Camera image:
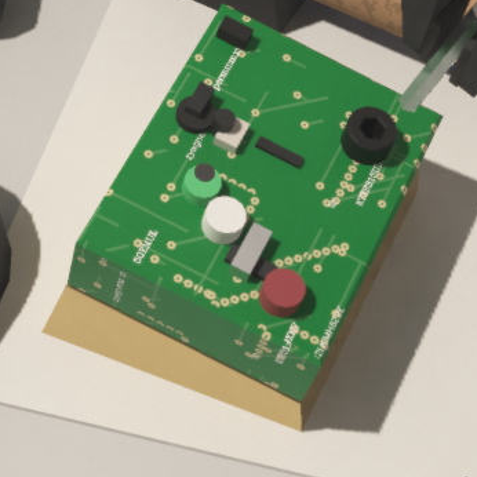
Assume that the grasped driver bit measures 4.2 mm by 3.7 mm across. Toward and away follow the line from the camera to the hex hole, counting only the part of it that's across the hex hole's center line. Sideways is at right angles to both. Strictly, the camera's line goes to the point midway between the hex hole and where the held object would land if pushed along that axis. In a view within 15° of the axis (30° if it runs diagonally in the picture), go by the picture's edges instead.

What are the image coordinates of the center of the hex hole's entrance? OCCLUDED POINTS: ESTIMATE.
x=372, y=127

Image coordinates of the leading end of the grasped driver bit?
x=408, y=103

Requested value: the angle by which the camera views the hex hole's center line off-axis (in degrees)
34

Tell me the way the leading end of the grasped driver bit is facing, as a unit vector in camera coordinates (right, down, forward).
[-0.36, 0.40, 0.85]

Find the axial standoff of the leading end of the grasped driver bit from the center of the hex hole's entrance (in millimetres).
11.8

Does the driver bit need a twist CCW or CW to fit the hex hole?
It needs a 14° twist CCW.

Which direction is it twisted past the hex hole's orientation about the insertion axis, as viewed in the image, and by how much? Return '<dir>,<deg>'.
clockwise,14

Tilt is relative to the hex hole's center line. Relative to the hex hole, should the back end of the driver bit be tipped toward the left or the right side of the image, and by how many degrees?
Toward the left side, 7 degrees

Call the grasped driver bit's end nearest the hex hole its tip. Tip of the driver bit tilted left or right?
Left
